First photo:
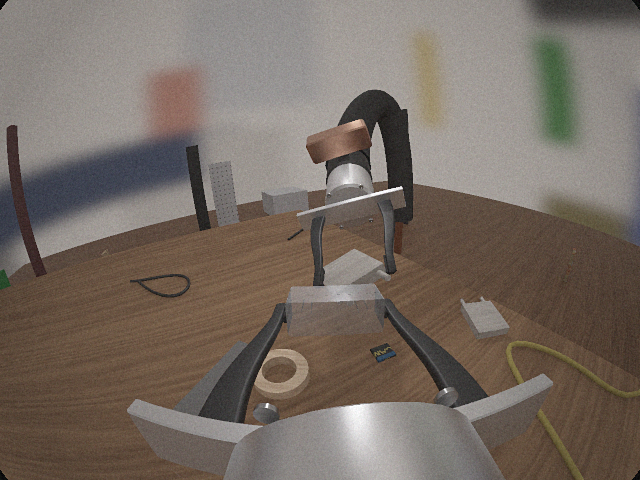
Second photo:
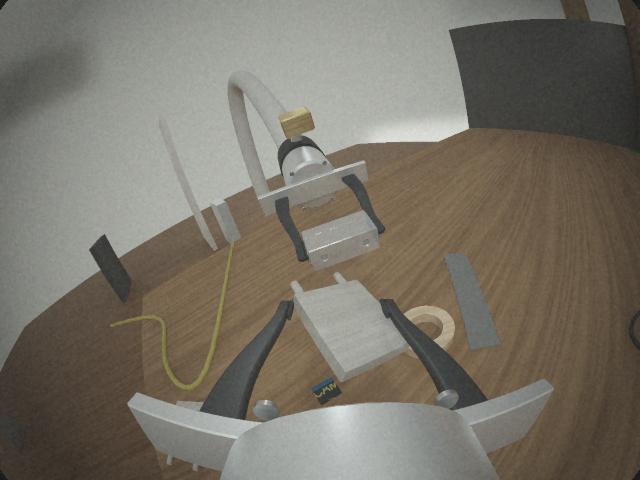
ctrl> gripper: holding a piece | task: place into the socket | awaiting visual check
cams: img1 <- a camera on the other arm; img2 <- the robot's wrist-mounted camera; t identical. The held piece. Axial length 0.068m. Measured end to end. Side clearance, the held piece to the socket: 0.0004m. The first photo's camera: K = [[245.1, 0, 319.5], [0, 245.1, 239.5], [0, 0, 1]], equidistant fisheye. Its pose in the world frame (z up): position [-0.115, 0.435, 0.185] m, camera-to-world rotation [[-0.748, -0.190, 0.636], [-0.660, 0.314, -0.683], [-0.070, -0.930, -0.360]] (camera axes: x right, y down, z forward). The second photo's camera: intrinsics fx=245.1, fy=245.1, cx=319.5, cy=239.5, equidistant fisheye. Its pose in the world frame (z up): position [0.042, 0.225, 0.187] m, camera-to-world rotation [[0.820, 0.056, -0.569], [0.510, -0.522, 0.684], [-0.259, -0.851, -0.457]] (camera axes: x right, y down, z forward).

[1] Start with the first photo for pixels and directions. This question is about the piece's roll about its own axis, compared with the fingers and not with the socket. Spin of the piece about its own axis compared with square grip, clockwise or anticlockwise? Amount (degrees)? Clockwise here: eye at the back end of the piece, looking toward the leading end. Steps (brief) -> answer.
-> Across its leading end, its midline runs from [347, 305] to [391, 276]
Square in the fingers, that would run from [346, 301] to [392, 280]
So it's rolled about 10° clockwise
Final answer: clockwise, 10°
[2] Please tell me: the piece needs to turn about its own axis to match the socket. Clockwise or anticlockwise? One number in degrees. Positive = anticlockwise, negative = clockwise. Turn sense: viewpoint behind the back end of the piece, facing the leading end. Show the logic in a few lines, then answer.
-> Across its leading end, its midline runs from [347, 305] to [391, 276]
Matched to the socket, that would run from [345, 294] to [392, 286]
So it's rolled about 26° clockwise
Final answer: 26
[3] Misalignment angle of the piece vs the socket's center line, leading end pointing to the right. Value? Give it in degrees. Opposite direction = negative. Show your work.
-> Leading end at [370, 290]
50 mm back along its center line: [343, 270]
If it were straight, that would be at [358, 270]
The difference has a component of 14.4 px to the left
At about 1.18 px/mm, that's 14.4 / 1.18 = 12.2 mm
Its back end leans asin(12.2 / 50) = 14° that way, so its leading end points to the right
Final answer: 14
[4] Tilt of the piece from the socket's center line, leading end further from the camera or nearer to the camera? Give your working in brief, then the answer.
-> Leading end at [370, 290]
50 mm back along its center line: [343, 270]
If it were straight, that would be at [358, 270]
The difference has a component of 5.5 px nearer to the camera
At about 1.12 px/mm, that's 5.5 / 1.12 = 4.9 mm
Its back end leans asin(4.9 / 50) = 6° that way, so its leading end points further from the camera
Final answer: further
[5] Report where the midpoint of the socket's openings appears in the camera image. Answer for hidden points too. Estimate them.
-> [333, 300]
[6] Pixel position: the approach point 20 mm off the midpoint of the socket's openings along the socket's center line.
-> [331, 288]
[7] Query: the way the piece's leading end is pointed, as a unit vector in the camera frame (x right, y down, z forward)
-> [0.26, 0.16, -0.95]
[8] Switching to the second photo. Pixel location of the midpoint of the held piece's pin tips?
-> [315, 278]
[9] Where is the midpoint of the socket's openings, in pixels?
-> [345, 250]
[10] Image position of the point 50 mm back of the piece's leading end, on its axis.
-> [359, 334]
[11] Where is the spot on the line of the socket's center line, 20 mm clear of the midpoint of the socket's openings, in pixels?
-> [355, 270]
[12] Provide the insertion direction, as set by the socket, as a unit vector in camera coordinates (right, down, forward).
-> [-0.22, -0.59, 0.77]
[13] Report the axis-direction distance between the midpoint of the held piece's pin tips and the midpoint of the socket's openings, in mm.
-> 14.8 mm
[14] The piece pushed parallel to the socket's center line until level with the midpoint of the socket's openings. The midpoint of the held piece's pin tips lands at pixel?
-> [311, 263]
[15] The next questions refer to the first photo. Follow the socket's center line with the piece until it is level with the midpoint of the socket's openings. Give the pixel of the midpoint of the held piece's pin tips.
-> [374, 299]
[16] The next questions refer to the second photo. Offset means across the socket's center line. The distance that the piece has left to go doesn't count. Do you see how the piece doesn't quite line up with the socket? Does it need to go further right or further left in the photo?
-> It needs to go further right.
